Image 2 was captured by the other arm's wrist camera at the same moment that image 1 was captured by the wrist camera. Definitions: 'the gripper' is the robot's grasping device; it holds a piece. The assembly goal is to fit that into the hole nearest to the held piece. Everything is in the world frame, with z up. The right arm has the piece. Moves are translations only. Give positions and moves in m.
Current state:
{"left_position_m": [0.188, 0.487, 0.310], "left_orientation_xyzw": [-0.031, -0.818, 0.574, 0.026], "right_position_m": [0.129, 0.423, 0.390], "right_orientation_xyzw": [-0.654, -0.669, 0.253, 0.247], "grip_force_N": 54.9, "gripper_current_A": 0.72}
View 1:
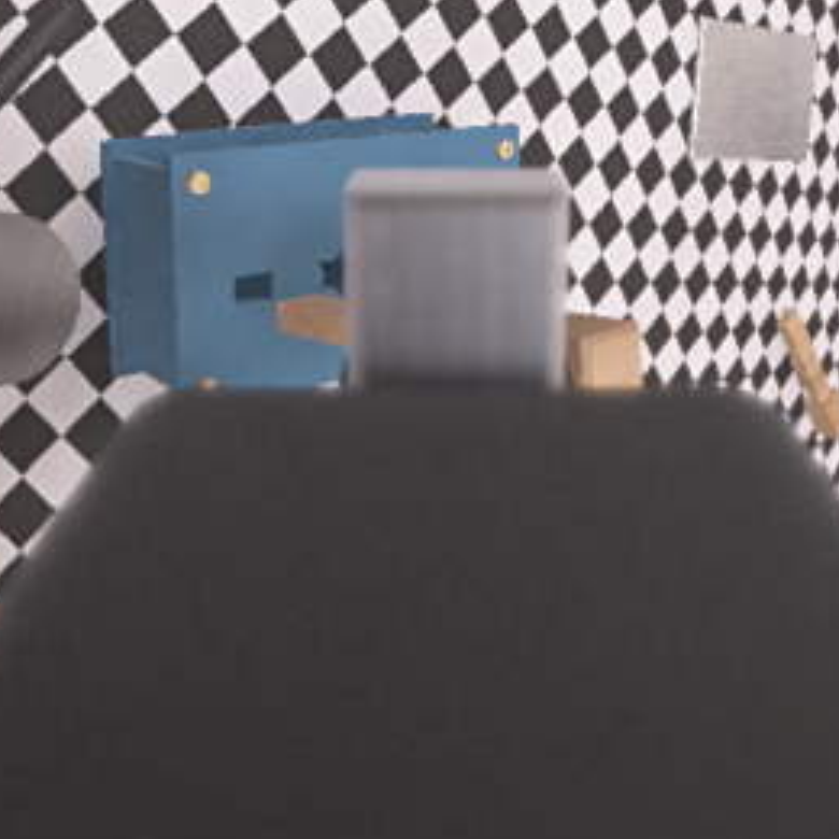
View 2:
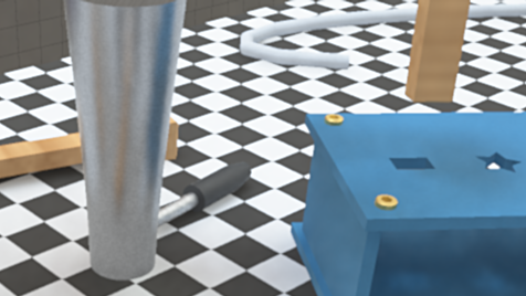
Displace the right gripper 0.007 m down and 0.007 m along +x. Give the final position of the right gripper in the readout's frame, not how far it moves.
[0.136, 0.423, 0.383]
